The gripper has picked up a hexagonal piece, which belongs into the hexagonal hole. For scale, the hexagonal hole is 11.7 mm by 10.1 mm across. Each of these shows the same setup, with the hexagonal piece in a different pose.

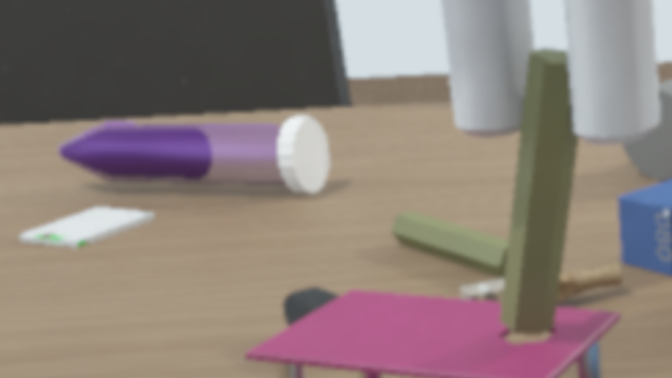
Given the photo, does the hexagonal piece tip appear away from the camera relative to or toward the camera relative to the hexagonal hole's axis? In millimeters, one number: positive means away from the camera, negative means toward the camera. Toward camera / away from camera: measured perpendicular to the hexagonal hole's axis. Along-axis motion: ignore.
0.0

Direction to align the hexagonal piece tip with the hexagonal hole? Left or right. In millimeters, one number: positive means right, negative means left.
0.0

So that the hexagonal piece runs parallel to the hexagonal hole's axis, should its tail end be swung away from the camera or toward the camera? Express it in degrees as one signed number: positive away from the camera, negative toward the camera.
6

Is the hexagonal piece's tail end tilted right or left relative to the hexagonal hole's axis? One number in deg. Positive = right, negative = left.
11

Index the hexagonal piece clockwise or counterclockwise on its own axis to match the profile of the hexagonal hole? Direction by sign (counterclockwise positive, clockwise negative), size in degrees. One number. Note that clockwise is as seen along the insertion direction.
3
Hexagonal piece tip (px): (526, 324)
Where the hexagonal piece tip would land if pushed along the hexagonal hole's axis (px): (527, 332)

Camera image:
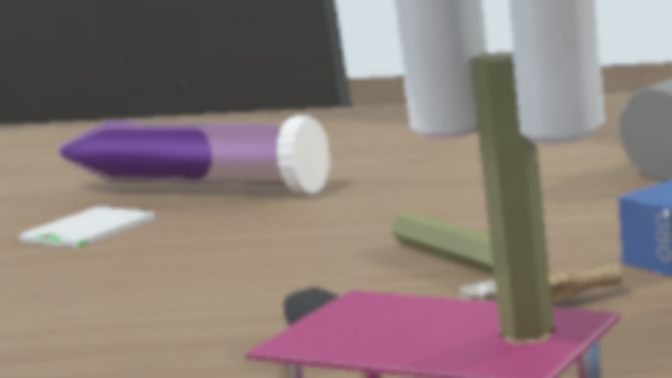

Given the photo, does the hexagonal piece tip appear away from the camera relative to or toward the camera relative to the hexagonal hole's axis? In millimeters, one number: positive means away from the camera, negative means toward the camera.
0.0

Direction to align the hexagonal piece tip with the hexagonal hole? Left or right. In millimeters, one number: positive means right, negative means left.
0.0

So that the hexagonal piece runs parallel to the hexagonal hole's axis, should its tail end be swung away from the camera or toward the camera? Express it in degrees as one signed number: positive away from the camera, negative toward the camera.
0

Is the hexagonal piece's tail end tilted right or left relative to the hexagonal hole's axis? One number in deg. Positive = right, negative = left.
0

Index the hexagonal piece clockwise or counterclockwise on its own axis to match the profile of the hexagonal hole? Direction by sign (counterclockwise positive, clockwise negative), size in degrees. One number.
0
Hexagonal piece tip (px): (527, 332)
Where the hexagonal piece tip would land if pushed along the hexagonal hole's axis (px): (527, 332)

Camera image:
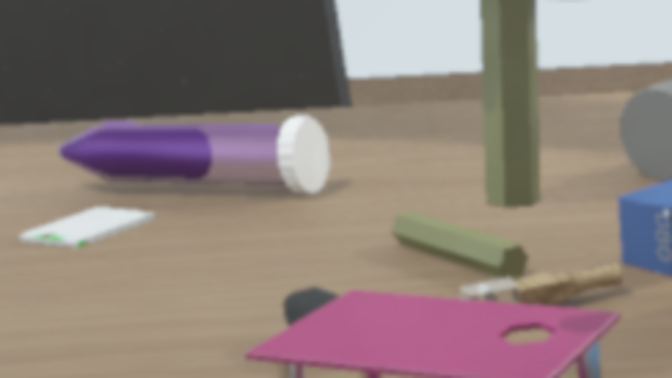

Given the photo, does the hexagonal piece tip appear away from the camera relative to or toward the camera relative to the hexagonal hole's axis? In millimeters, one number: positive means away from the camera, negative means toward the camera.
3.9

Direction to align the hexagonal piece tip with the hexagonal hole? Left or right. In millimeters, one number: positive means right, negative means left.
0.2

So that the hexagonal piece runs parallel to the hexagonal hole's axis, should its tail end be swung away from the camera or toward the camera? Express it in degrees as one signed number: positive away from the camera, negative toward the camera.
-5

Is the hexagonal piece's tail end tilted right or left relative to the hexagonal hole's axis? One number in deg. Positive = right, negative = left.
4

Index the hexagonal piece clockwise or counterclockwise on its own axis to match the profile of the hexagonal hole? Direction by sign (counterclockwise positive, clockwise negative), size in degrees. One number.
-9
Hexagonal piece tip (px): (513, 203)
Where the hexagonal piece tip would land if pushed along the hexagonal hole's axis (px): (525, 325)

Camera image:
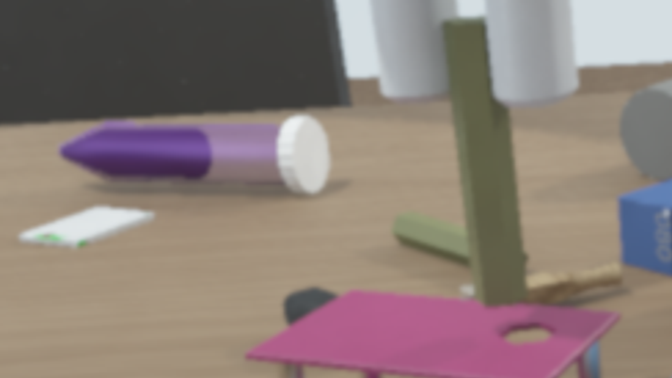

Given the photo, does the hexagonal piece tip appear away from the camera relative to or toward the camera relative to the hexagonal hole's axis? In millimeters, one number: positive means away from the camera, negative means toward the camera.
3.5

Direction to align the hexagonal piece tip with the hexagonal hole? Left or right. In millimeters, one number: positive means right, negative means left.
4.4

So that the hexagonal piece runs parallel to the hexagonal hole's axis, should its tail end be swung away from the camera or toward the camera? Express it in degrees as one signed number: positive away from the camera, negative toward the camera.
0

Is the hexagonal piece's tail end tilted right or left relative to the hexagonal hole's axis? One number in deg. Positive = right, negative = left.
0

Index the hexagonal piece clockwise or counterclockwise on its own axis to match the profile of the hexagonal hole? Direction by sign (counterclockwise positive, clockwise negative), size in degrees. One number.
10
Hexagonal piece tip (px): (501, 299)
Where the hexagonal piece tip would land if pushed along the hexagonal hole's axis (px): (504, 328)

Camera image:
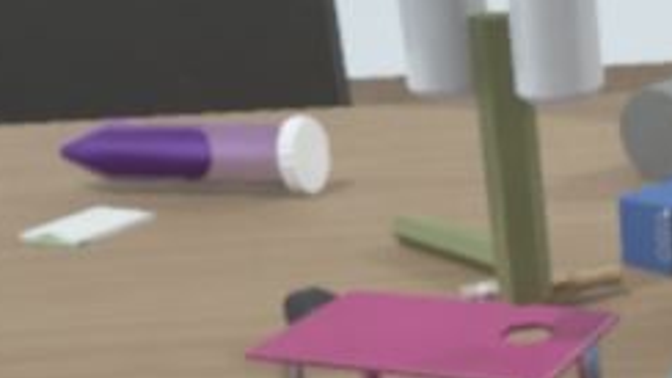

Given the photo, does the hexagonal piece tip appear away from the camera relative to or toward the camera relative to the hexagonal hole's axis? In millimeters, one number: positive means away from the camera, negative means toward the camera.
-0.3

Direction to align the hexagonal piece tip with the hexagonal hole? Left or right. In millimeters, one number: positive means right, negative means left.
-0.4

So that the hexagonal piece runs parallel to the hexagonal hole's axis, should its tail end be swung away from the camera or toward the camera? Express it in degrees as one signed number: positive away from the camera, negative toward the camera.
0

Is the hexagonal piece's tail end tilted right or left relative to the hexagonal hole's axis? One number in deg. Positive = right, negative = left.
0

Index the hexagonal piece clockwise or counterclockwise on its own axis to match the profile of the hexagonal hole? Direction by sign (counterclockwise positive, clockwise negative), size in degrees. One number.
0
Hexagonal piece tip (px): (526, 298)
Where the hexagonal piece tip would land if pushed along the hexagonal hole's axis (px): (529, 333)

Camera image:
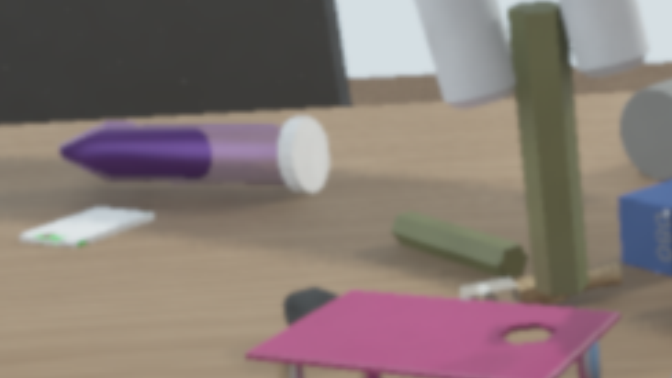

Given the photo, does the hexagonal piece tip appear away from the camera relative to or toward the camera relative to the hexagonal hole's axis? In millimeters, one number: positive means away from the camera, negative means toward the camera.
-1.5

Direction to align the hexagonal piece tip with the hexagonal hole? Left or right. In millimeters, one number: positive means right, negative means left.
-7.5

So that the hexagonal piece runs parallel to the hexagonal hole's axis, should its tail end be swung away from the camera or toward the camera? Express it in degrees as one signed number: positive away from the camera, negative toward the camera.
5

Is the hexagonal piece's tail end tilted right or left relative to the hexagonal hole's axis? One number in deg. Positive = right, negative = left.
0

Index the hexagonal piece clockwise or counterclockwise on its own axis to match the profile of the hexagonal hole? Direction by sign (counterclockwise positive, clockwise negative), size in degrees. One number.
-1
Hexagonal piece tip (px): (562, 287)
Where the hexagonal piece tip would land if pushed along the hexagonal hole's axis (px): (566, 332)

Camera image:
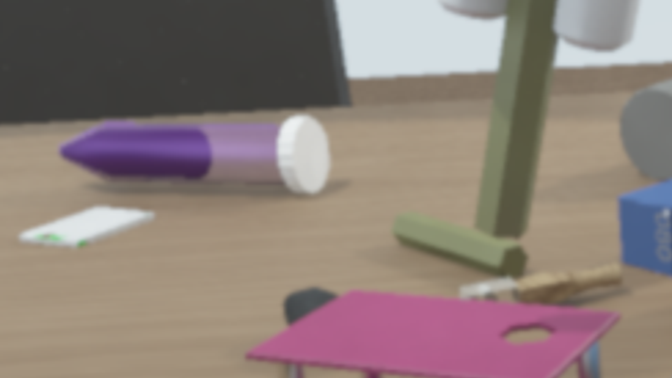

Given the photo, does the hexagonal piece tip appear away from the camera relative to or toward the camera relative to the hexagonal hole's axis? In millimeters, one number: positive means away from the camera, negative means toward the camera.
5.3

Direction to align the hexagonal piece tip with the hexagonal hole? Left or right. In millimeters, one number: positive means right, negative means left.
3.1

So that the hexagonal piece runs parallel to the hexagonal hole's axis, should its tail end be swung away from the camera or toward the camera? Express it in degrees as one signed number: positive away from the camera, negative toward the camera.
4

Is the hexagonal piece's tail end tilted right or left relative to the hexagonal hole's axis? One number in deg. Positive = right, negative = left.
14

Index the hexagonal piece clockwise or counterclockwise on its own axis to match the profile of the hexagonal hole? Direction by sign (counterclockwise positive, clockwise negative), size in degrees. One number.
-10
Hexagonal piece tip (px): (500, 230)
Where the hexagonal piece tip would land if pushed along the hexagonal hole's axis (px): (510, 324)

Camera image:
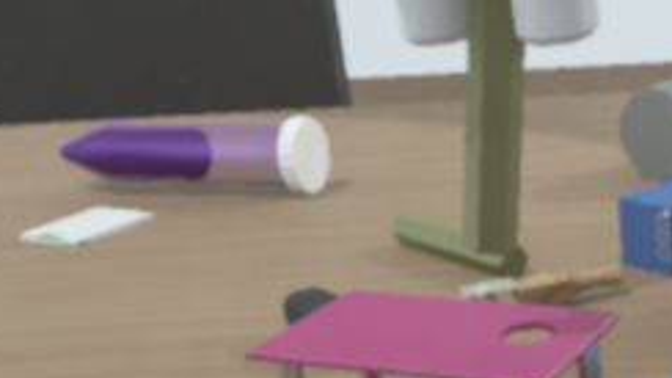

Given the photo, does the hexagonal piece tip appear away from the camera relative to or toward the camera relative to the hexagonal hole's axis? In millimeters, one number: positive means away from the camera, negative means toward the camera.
3.4

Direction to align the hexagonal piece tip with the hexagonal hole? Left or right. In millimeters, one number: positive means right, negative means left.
5.5

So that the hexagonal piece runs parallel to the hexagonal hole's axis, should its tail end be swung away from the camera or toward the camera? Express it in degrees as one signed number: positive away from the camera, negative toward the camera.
-2

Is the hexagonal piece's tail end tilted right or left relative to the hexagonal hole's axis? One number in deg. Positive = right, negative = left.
8

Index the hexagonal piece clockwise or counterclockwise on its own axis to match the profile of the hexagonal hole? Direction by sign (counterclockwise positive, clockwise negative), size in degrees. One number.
0
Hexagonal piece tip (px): (490, 248)
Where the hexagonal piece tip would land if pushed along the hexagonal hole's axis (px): (499, 329)
